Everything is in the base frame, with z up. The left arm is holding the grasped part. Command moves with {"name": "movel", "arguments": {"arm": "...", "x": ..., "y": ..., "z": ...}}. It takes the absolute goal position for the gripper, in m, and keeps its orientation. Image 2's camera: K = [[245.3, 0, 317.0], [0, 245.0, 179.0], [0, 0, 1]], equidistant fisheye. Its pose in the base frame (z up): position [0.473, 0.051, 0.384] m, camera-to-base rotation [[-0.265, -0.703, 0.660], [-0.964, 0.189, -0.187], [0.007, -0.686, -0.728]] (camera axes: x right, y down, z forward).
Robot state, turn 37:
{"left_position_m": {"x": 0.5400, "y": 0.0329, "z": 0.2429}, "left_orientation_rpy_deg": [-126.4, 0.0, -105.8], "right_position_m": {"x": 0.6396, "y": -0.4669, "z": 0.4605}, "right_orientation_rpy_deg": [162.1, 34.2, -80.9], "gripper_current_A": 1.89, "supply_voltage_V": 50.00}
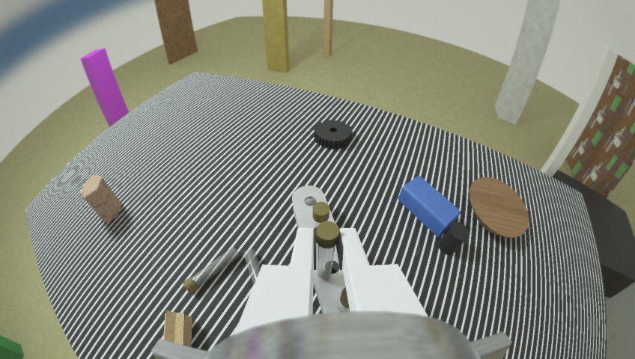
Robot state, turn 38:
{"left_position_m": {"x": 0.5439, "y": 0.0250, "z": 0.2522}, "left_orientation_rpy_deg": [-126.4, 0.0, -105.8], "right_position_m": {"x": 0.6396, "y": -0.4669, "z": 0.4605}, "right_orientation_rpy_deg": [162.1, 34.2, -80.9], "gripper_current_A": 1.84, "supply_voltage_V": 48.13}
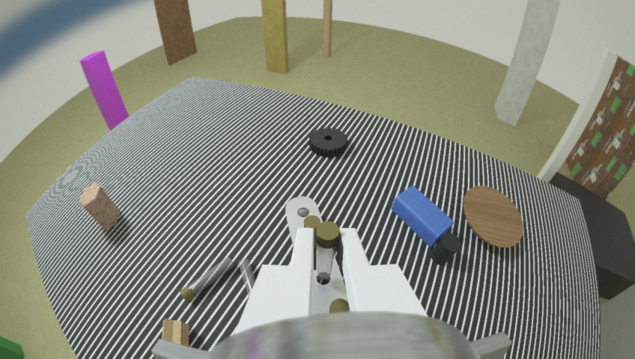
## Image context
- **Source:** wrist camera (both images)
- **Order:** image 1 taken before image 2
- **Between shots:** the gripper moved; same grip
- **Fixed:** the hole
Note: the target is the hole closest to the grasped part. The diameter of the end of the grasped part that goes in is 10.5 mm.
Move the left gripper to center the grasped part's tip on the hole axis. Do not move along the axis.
{"name": "movel", "arguments": {"arm": "left", "x": 0.5438, "y": 0.0252, "z": 0.2522}}

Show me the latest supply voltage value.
48.13 V

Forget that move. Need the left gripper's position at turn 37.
{"x": 0.5400, "y": 0.0329, "z": 0.2429}
